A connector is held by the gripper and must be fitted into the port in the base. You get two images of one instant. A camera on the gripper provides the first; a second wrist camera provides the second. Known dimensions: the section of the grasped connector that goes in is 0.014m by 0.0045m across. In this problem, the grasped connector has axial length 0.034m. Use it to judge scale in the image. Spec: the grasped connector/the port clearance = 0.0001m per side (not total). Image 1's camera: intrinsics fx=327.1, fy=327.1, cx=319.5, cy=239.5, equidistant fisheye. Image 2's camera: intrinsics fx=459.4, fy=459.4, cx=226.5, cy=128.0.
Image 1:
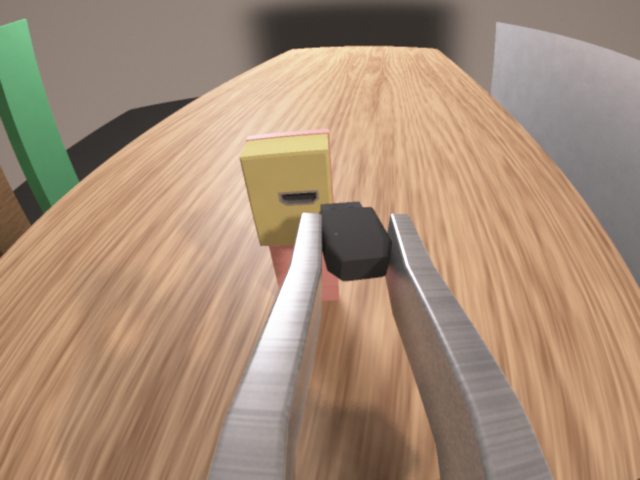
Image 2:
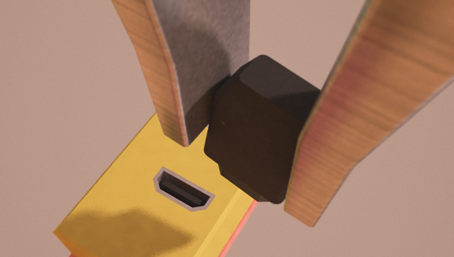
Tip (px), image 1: (339, 207)
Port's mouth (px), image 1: (298, 198)
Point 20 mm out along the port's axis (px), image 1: (295, 228)
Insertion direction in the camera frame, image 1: [0.01, -0.64, 0.77]
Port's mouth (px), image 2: (181, 190)
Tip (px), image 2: (244, 181)
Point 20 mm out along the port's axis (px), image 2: (171, 148)
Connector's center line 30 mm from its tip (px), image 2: (277, 101)
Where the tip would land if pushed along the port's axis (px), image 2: (244, 208)
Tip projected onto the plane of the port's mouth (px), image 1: (338, 187)
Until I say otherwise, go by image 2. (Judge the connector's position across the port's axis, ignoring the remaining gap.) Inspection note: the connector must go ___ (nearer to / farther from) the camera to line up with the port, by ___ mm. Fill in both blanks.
Farther from, 7 mm
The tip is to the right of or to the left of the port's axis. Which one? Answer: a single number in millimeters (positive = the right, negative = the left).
15
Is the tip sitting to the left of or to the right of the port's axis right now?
Right
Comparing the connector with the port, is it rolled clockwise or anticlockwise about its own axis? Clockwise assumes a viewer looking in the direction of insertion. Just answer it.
Clockwise
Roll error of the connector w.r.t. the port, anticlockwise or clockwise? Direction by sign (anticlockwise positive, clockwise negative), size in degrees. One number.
-4
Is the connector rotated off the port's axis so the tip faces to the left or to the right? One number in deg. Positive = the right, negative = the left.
-10
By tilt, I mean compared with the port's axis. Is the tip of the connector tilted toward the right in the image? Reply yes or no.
no
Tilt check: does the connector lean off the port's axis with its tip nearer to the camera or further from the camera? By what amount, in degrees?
Further, 3 degrees
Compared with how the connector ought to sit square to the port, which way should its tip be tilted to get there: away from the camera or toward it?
Toward it
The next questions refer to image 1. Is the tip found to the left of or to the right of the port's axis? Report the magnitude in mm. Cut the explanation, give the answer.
Right, 15 mm
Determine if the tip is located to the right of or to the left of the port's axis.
Right
